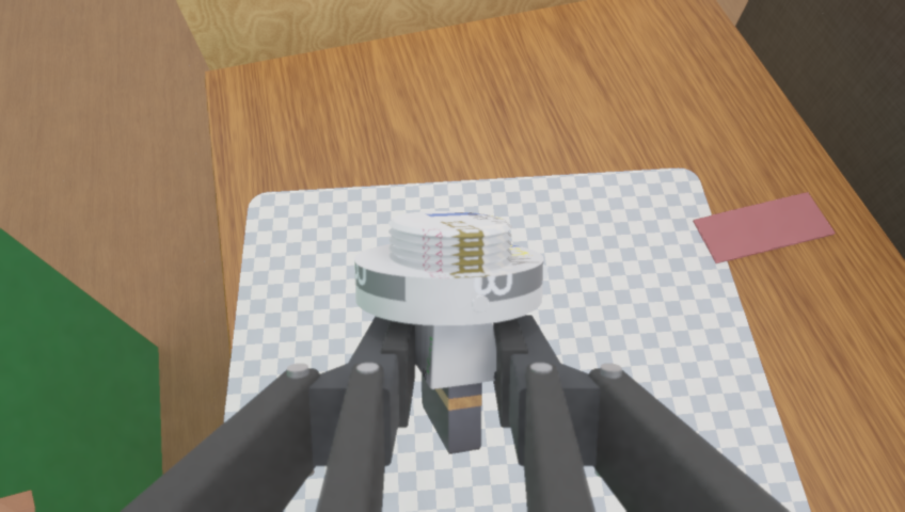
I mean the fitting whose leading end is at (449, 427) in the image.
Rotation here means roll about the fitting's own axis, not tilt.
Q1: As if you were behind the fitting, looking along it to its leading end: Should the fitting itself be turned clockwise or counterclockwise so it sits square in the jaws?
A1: Clockwise

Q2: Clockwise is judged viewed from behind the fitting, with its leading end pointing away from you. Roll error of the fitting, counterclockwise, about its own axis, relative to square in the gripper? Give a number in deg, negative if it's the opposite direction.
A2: 17

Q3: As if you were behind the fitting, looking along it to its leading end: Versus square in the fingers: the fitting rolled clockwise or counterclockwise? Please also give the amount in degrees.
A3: 17 degrees counterclockwise

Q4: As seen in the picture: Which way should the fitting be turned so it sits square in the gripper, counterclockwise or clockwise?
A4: Clockwise

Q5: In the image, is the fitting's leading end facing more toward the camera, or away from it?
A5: Away
